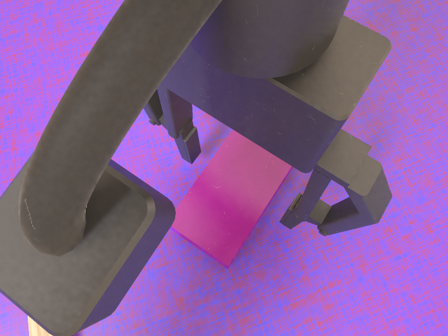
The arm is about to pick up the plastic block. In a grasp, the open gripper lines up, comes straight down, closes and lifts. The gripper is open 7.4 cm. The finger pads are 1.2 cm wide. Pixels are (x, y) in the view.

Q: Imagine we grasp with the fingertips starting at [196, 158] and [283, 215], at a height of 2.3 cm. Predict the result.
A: It's held firmly, and lifts cleanly.
